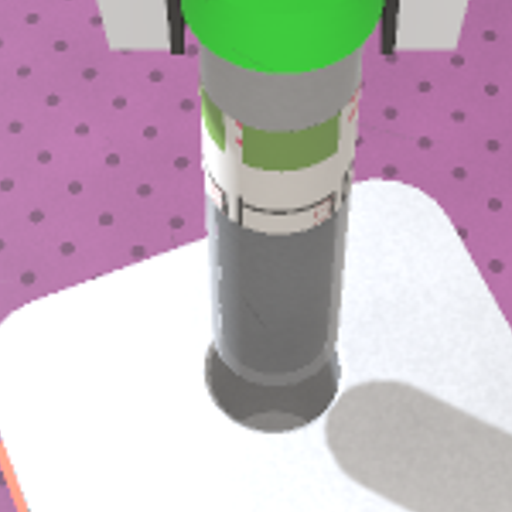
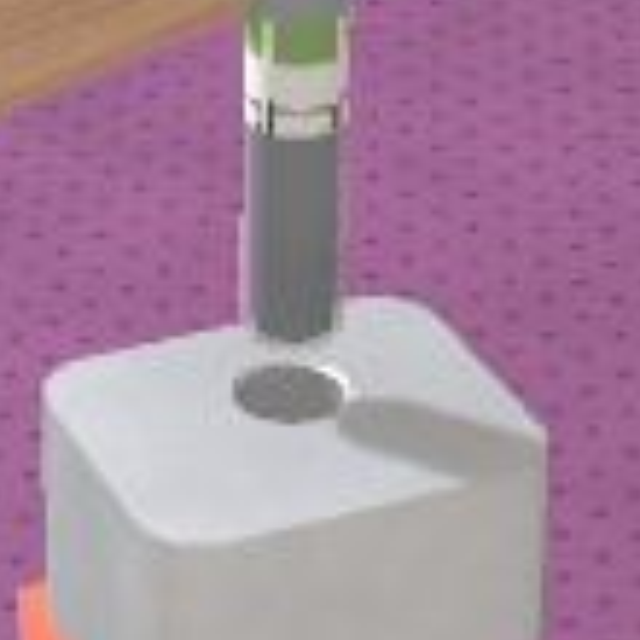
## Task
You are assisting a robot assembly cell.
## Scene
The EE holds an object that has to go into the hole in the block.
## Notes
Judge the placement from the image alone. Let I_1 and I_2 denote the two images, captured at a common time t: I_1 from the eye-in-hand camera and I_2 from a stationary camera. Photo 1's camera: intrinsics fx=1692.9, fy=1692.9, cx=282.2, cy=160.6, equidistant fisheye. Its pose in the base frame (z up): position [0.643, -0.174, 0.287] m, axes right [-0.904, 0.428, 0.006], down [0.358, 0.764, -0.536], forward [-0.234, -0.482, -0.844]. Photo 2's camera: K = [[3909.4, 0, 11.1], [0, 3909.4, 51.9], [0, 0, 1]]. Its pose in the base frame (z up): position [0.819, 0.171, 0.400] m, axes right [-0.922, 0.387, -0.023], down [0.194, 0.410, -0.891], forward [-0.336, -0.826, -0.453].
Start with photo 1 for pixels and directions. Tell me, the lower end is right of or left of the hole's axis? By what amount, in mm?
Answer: 0.0 mm

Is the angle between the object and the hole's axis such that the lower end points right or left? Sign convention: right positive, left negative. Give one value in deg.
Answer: 0

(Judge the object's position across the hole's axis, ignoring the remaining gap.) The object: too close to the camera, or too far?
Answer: Too close

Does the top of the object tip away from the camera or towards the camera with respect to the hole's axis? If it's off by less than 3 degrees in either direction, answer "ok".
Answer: ok
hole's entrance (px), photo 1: (274, 368)
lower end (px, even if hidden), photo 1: (275, 333)
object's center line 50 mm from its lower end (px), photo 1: (280, 68)
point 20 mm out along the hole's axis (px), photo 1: (275, 289)
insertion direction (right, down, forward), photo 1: [-0.01, 0.54, 0.84]
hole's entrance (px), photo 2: (291, 391)
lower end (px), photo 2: (291, 327)
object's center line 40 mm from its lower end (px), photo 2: (296, 71)
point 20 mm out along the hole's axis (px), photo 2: (292, 269)
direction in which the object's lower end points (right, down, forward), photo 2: [0.01, 0.90, 0.44]
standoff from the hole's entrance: 11.0 mm
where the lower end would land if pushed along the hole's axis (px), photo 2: (291, 394)
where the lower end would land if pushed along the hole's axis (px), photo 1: (275, 375)
